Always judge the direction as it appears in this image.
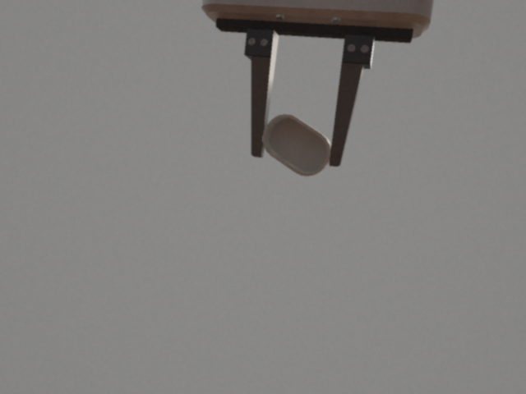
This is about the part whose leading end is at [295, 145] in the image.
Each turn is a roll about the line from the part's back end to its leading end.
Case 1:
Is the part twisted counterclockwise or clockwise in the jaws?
Clockwise
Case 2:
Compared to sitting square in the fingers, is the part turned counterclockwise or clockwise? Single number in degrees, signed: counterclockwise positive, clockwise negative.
-27
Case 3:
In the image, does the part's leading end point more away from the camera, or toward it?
Toward
